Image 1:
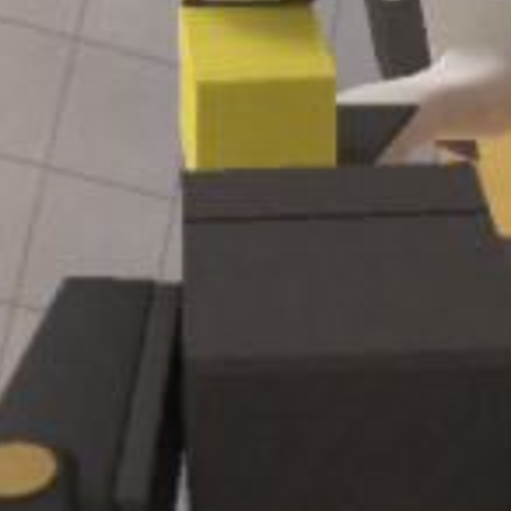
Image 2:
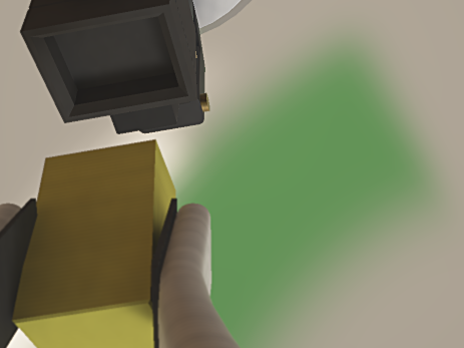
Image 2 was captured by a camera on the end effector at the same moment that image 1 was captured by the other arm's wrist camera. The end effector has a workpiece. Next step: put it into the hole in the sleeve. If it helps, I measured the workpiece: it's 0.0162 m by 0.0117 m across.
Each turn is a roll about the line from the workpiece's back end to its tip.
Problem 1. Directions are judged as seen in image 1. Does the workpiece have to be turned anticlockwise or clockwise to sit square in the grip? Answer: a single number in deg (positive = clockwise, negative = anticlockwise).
-10
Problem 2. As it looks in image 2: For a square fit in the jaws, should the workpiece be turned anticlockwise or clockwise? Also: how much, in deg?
10° clockwise
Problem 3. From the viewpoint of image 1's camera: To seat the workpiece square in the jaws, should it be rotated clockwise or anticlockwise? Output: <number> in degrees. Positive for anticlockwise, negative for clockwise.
10
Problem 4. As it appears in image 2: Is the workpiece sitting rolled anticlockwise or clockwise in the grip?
Anticlockwise
